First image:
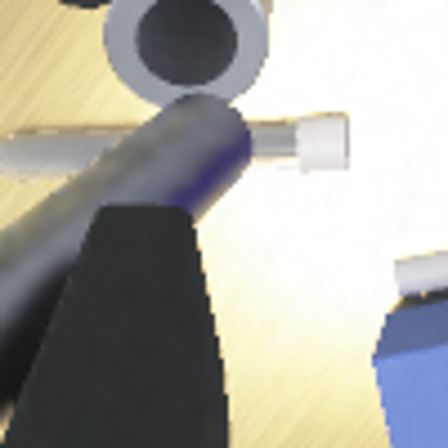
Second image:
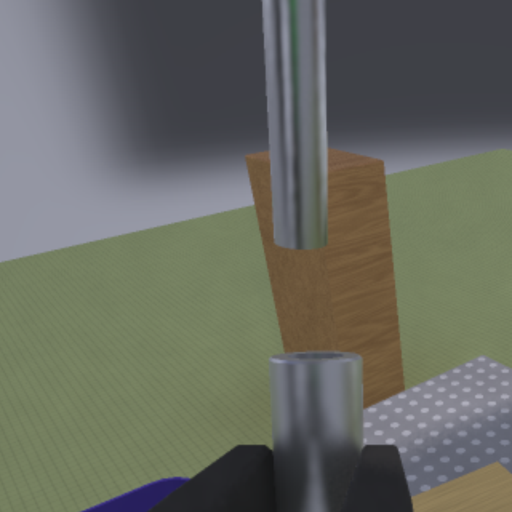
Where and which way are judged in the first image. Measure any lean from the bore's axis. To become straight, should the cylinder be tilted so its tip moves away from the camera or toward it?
It should be tilted so its tip moves toward the camera.

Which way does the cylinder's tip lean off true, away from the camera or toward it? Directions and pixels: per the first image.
Away

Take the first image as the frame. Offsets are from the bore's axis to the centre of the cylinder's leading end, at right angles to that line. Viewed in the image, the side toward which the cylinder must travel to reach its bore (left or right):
Left

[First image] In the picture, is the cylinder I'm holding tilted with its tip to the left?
No

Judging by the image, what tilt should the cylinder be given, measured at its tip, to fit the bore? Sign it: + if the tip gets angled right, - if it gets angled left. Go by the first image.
-13°
